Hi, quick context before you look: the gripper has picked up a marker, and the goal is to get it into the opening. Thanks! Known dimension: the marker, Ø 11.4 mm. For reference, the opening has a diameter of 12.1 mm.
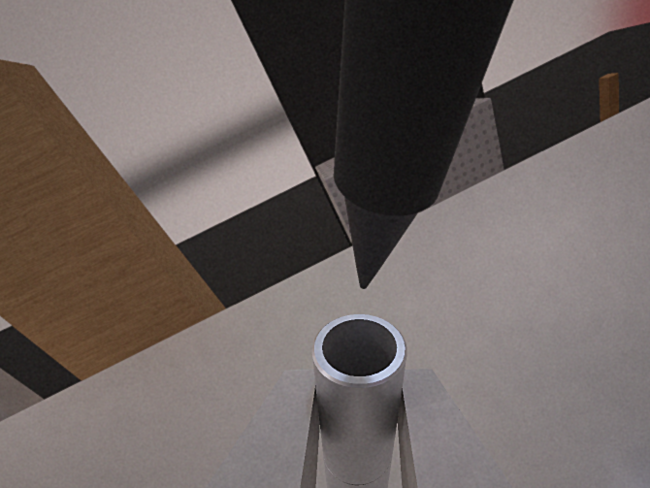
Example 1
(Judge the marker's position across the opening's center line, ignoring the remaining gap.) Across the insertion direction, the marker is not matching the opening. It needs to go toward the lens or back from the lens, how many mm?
Toward the lens, 3.6 mm.
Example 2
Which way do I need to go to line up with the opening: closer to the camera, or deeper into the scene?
Closer to the camera.
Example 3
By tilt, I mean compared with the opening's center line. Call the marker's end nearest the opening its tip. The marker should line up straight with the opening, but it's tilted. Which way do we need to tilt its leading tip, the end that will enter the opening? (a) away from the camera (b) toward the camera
b
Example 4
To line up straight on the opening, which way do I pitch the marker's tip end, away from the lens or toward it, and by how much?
Toward the lens, 16°
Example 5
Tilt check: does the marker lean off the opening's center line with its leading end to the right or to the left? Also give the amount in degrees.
6 deg left
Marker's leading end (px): (363, 286)
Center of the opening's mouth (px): (359, 345)
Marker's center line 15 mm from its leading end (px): (379, 213)
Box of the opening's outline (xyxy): [322, 319, 396, 376]
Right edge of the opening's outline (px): (396, 346)
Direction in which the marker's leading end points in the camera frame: [-0.12, 0.60, 0.79]
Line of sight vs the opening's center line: 42 deg
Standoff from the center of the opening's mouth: 9.4 mm
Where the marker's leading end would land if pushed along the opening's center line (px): (362, 329)
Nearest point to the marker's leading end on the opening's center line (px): (360, 301)
